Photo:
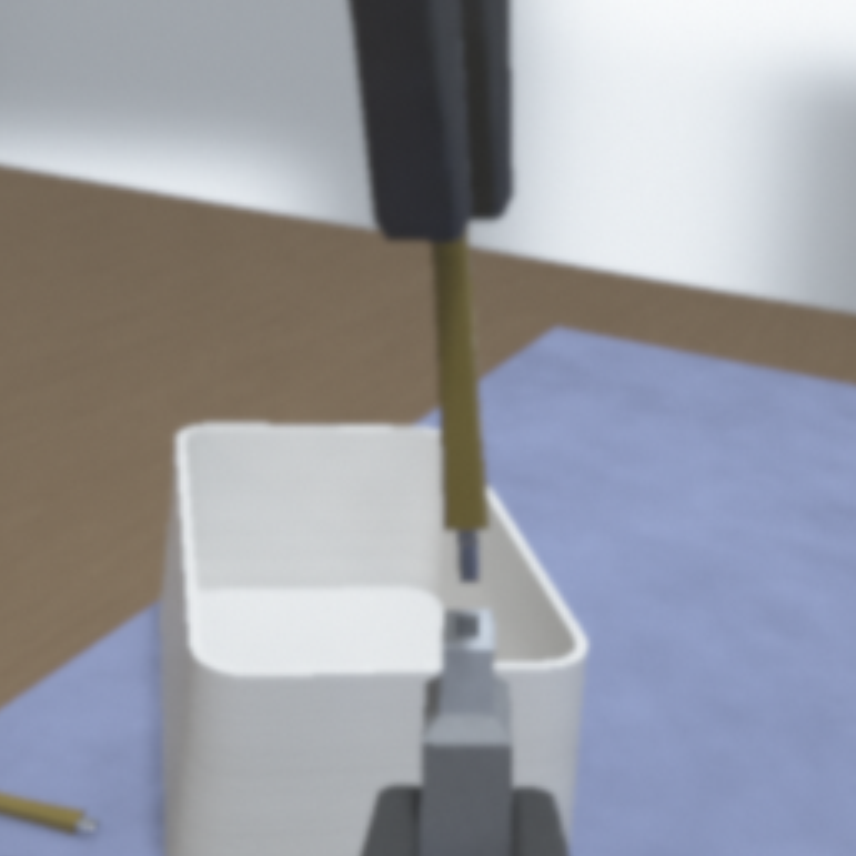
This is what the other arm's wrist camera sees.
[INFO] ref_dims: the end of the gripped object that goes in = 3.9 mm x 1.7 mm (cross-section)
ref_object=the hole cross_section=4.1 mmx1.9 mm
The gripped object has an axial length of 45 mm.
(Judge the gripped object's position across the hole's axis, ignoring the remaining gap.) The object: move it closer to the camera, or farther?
Farther
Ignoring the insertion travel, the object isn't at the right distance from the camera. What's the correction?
Move it farther from the camera.
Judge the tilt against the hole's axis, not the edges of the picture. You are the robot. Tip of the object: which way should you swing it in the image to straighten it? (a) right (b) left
b
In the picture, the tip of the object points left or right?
right
